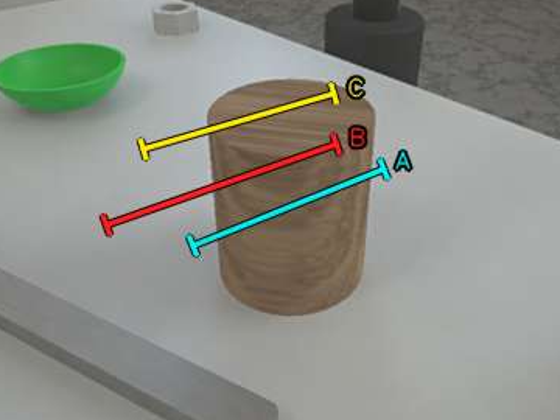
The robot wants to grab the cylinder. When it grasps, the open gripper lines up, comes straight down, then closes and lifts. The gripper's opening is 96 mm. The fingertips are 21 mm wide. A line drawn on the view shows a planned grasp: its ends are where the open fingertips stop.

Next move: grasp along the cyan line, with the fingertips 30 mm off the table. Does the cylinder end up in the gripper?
Yes.
